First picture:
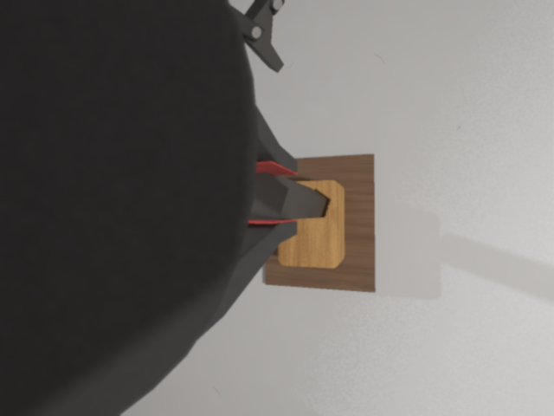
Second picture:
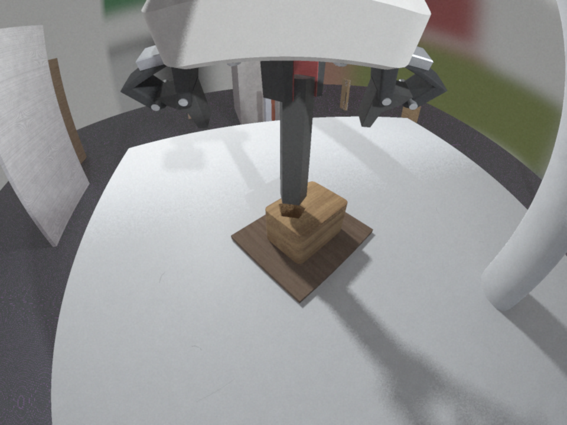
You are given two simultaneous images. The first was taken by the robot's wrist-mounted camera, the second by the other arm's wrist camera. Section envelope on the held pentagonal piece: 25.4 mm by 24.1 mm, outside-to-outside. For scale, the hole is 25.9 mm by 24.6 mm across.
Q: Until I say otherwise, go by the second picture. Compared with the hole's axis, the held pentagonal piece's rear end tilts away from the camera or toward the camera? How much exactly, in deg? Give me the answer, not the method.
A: 0 degrees
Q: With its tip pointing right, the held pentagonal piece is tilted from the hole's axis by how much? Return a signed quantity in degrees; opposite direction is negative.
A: 0
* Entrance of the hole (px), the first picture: [314, 204]
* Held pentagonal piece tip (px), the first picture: [310, 204]
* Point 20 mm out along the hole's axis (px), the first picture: [309, 203]
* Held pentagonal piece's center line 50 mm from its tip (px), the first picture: [294, 202]
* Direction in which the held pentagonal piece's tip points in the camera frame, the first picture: [0.31, 0.02, 0.95]
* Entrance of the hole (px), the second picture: [291, 209]
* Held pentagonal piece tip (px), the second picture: [292, 197]
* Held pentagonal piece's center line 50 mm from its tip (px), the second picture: [294, 148]
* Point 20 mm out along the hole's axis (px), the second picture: [292, 192]
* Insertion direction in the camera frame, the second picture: [0.00, 0.74, 0.67]
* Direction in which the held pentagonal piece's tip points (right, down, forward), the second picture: [0.00, 0.74, 0.67]
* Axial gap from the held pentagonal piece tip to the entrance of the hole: 14.9 mm
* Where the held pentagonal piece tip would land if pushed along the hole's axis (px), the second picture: [292, 209]
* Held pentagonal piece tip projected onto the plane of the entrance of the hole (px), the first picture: [314, 204]
